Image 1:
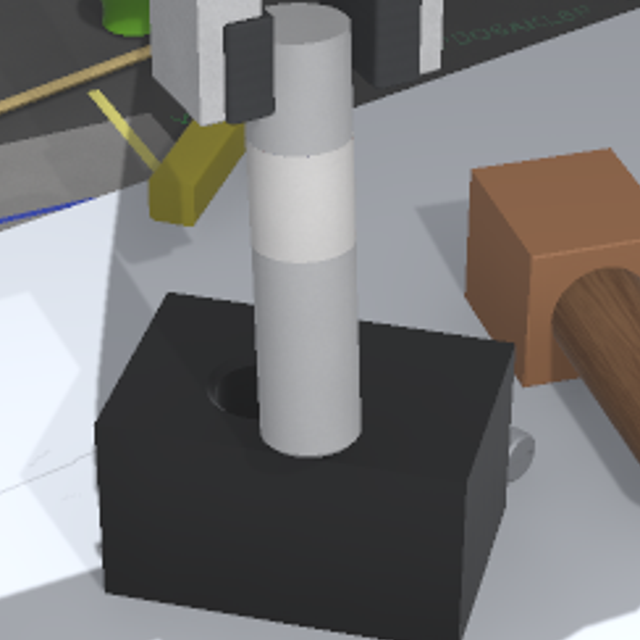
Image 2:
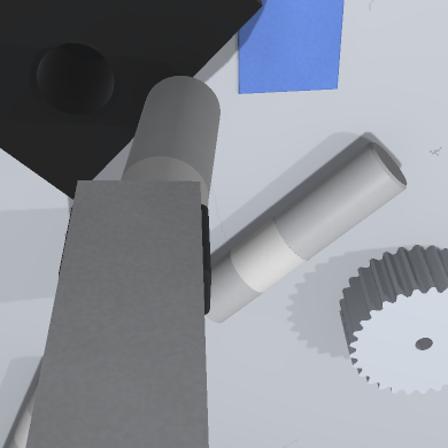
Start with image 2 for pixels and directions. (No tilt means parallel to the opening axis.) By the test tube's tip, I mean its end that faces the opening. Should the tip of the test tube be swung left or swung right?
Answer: It should be swung left.
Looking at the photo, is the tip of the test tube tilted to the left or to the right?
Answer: To the right.
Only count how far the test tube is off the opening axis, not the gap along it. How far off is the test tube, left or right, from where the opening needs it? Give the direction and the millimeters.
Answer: 27.6 mm right
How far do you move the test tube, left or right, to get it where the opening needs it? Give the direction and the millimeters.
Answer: 27.6 mm left
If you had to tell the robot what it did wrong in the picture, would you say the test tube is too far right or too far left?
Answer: I'd say it's too far right.
